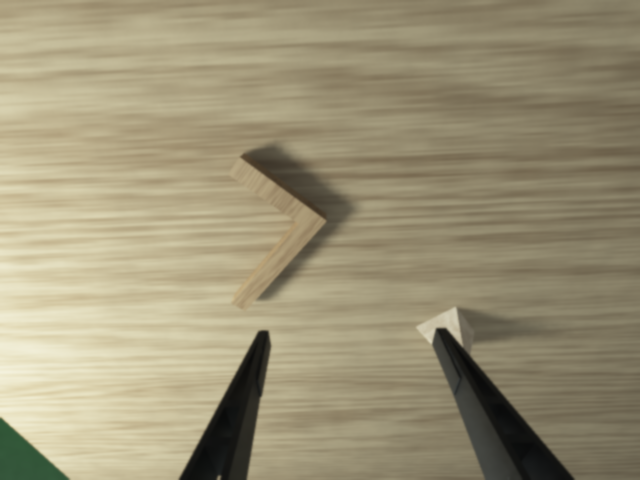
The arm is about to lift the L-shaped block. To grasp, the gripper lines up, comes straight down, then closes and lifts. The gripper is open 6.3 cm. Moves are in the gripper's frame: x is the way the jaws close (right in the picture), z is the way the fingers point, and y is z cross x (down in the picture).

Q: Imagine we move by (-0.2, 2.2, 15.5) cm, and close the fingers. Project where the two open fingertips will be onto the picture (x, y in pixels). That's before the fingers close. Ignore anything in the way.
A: (297, 218) and (367, 217)

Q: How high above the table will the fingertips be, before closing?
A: 0.8 cm

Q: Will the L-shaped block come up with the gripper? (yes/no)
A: no

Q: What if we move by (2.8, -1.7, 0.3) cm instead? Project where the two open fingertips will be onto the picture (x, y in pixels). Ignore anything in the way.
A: (341, 297) and (514, 294)

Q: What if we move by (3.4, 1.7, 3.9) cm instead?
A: (349, 300) and (466, 298)

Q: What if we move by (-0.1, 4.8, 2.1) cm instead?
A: (284, 369) and (401, 367)

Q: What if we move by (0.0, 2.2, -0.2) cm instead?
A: (275, 378) and (425, 376)
